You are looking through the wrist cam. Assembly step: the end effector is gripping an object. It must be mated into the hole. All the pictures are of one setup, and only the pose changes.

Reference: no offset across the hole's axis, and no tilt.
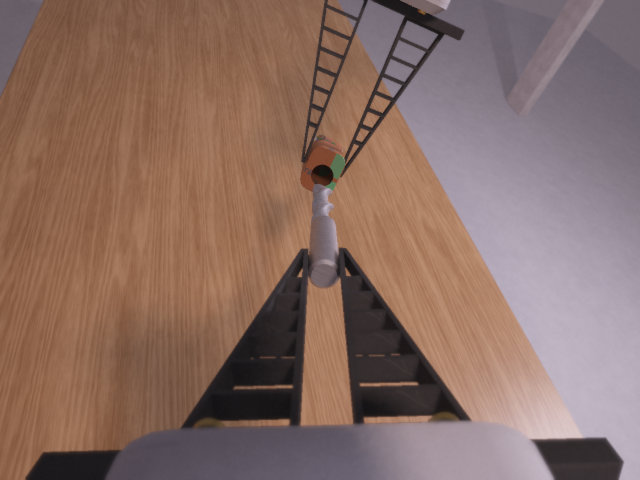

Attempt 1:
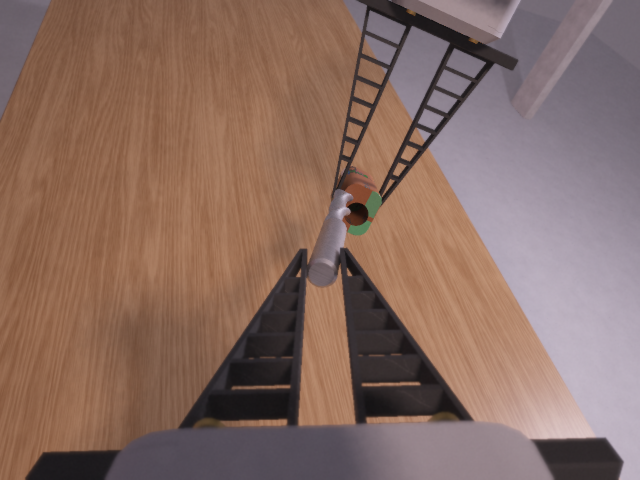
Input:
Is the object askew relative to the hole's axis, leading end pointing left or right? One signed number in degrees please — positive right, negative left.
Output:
+6

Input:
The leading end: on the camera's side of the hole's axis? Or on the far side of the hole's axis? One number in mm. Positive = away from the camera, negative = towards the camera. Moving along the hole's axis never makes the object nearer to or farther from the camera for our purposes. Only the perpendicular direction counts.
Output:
-13.6
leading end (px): (343, 195)

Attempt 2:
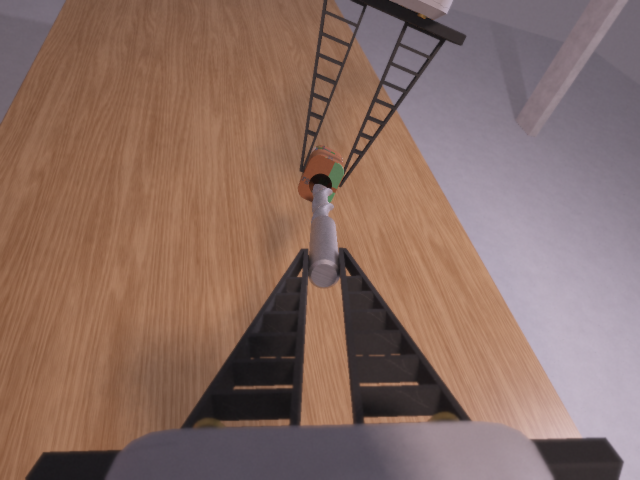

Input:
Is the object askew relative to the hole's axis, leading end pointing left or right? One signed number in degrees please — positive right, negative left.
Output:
-1

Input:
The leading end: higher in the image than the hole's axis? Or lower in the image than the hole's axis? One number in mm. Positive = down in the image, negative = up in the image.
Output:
-2.2
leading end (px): (322, 190)

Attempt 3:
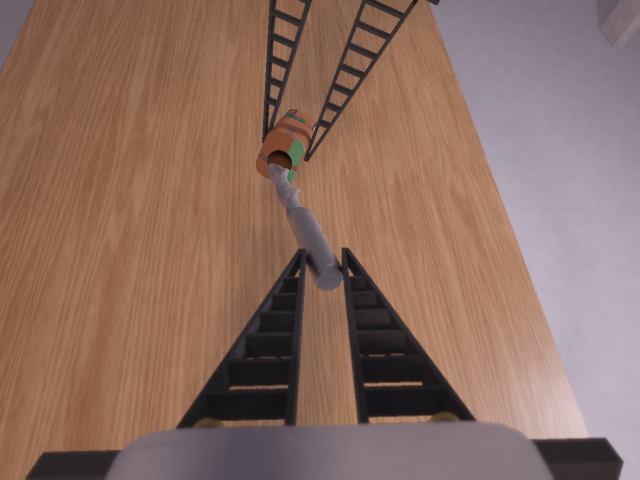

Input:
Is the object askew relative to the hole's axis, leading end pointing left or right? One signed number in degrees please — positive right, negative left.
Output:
-23

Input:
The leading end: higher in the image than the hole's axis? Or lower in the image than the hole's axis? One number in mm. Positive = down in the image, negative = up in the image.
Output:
+1.6
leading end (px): (276, 169)

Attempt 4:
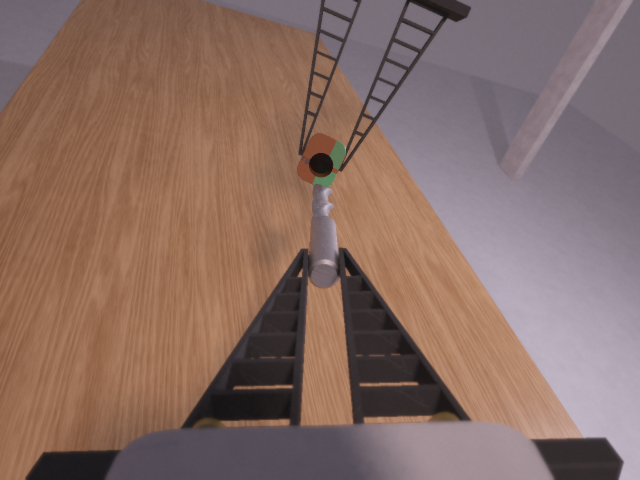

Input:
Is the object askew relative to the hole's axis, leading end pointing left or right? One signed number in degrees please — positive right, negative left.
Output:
0

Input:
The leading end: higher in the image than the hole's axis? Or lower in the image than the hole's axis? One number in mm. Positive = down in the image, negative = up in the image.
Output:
+13.3
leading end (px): (322, 190)

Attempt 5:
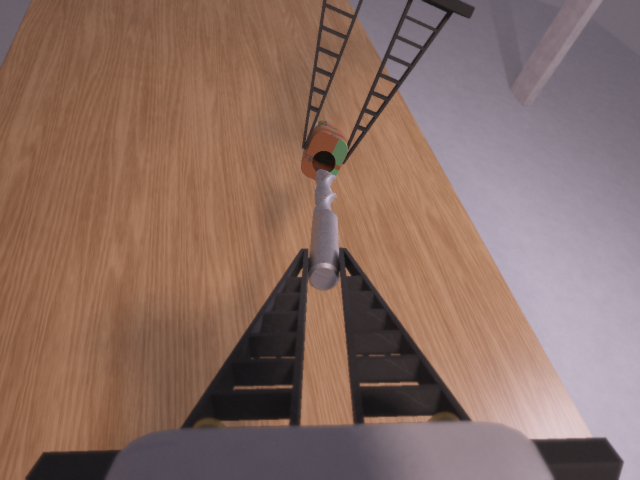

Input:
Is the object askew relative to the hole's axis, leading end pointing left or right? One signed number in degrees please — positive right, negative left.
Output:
+1

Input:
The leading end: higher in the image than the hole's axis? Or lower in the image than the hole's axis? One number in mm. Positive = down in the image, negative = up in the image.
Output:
+1.6
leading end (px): (326, 175)

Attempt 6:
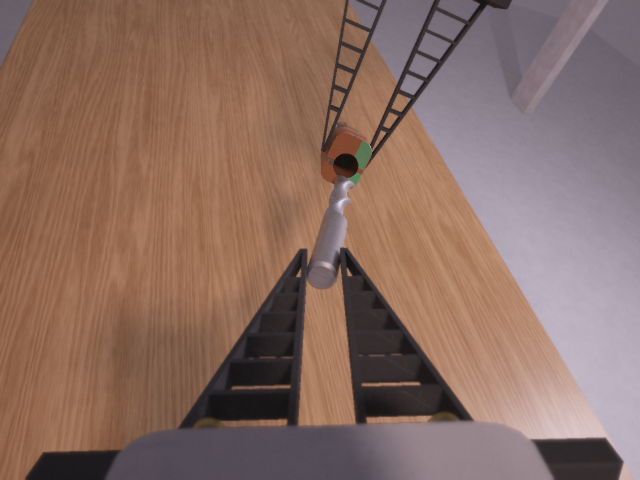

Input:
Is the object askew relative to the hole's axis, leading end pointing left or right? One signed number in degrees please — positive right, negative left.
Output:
+7

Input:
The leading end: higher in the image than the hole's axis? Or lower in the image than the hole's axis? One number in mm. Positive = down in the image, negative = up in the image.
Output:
+8.4
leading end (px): (344, 181)

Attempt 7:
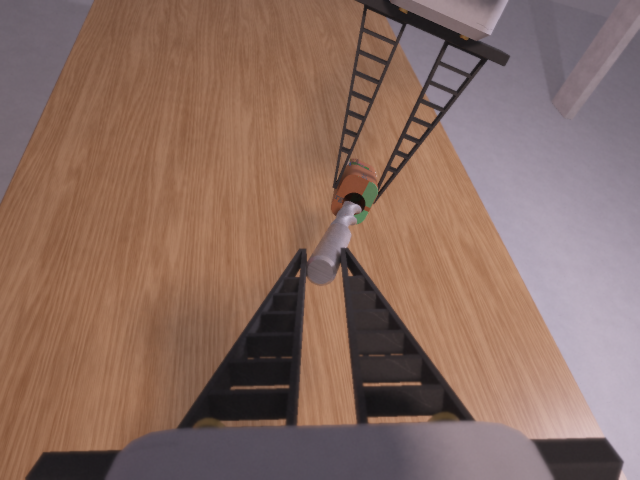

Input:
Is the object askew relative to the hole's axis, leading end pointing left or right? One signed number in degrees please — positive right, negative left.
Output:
+5

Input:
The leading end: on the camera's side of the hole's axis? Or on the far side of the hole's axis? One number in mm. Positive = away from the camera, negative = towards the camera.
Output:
-3.6
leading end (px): (352, 207)
